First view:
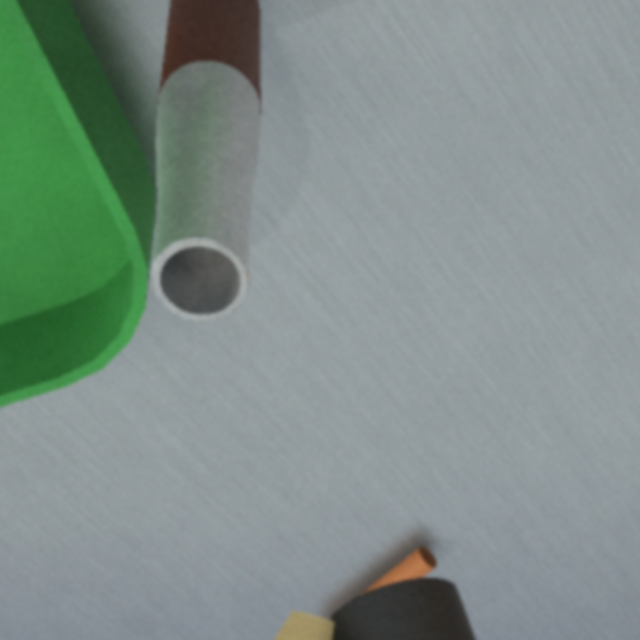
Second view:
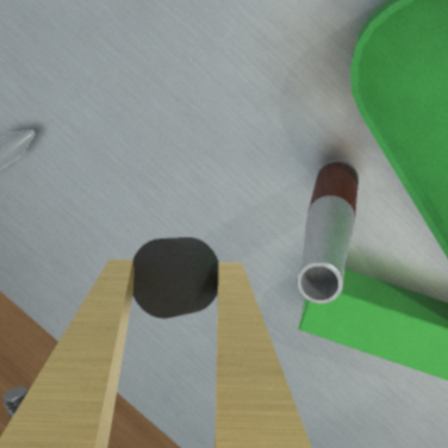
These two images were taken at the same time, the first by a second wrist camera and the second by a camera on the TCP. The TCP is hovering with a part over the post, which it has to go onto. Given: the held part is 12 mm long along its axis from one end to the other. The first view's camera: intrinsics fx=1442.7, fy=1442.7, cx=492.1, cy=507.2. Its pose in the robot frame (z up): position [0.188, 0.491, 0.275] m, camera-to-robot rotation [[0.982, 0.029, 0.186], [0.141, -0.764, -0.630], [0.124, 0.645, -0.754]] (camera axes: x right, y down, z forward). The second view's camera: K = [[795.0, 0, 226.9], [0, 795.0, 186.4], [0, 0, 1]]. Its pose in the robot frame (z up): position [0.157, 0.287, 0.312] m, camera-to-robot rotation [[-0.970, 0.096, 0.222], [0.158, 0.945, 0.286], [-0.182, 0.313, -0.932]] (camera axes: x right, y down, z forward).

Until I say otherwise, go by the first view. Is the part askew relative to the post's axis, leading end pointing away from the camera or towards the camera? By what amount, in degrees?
23° towards
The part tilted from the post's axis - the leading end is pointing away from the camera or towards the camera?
towards
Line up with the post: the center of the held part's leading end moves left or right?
left
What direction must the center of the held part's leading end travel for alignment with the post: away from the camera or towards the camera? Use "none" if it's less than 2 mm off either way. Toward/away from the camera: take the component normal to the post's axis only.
towards
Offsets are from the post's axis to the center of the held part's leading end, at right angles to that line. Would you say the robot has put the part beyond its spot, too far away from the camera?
Yes
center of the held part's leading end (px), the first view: (390, 610)
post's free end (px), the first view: (200, 281)
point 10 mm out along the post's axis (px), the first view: (198, 320)
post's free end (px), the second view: (319, 283)
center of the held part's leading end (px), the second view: (189, 274)
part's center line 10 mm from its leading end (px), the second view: (166, 277)
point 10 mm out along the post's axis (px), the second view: (316, 298)
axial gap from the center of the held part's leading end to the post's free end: 40.6 mm
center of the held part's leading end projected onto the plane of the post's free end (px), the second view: (220, 216)
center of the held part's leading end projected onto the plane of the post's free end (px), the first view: (371, 423)
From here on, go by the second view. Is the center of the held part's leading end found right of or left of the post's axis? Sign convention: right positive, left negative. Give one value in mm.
-33.3
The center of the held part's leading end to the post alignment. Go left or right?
right
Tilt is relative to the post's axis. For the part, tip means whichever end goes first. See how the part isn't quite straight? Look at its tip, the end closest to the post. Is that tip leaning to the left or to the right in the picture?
Right
